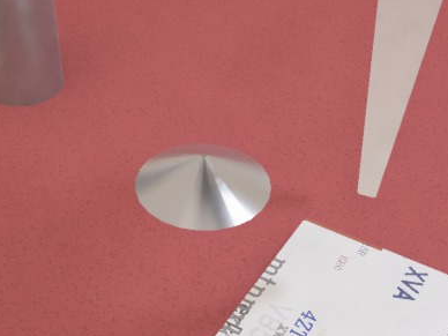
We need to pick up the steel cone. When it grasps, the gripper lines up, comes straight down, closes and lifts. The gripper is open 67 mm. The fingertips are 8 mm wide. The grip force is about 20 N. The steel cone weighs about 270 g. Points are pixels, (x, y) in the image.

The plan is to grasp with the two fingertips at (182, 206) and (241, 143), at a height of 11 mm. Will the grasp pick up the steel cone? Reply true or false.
false
